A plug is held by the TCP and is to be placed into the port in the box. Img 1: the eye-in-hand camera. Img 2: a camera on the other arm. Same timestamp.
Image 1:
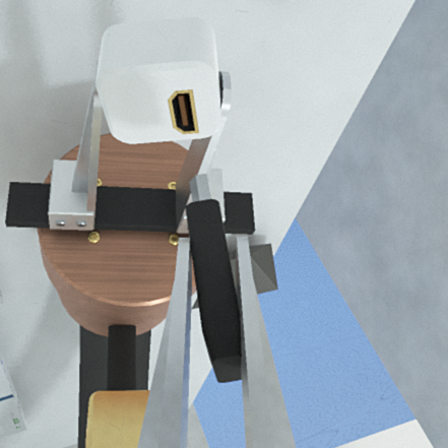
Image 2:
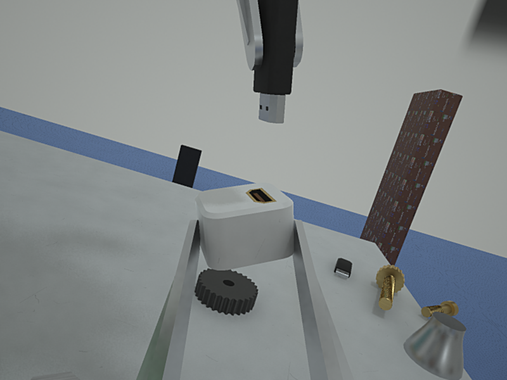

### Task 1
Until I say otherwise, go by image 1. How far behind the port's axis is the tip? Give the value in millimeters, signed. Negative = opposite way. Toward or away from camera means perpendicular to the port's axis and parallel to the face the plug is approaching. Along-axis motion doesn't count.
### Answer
1.7
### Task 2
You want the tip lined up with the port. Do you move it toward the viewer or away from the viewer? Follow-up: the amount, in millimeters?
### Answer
toward, 1.7 mm
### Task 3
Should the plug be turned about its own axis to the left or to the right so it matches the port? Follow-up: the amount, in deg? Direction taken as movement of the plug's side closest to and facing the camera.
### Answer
right, 1°
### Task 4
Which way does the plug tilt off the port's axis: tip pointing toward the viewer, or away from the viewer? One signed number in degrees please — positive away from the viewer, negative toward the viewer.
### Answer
1
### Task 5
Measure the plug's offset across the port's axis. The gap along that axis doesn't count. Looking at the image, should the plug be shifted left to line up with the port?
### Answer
Yes
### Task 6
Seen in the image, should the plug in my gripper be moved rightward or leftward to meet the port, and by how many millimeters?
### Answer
Leftward, 4.5 mm
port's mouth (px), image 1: (183, 113)
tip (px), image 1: (200, 192)
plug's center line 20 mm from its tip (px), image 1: (211, 259)
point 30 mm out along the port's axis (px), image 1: (182, 198)
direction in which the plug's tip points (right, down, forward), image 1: [-0.14, -0.76, 0.64]
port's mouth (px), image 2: (259, 195)
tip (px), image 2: (269, 121)
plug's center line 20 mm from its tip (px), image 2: (273, 57)
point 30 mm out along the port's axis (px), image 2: (254, 111)
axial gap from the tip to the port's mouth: 26.6 mm
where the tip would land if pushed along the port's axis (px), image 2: (272, 195)
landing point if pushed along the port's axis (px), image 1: (199, 117)
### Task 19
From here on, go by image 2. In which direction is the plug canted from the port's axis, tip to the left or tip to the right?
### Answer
left
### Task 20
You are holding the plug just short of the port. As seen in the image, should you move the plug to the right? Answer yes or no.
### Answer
No
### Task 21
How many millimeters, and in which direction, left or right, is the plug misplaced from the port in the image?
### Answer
4.8 mm, right
